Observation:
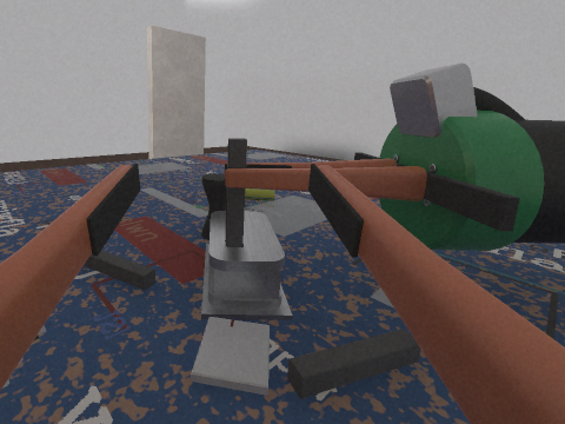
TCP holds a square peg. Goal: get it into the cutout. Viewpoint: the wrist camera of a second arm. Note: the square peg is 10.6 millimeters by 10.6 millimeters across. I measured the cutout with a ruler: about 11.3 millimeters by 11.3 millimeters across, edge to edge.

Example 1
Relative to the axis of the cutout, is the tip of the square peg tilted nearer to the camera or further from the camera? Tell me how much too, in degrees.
further, 0.1°
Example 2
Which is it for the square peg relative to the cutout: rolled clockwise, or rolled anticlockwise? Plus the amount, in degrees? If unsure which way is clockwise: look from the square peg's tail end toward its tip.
Unclear from this view: somewhere between 10.0° clockwise and 23.0° anticlockwise. A closer look or another angle would help.
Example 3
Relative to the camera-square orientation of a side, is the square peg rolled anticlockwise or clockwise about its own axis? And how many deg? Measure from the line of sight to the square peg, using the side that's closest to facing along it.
Can't tell exactly from this view: probably between 10.0° clockwise and 23.0° anticlockwise. I'd look again from closer, or from another side.
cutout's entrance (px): (234, 243)
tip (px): (233, 241)
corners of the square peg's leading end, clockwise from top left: (225, 238), (241, 238), (243, 245), (225, 245)
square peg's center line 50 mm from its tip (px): (236, 162)
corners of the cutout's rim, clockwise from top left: (224, 239), (242, 239), (244, 247), (225, 247)
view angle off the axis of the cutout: 65.4°
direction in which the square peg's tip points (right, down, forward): [-0.03, 0.98, 0.18]
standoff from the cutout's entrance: 0.0010 m
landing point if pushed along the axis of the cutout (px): (233, 243)
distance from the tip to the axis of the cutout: 0.0003 m
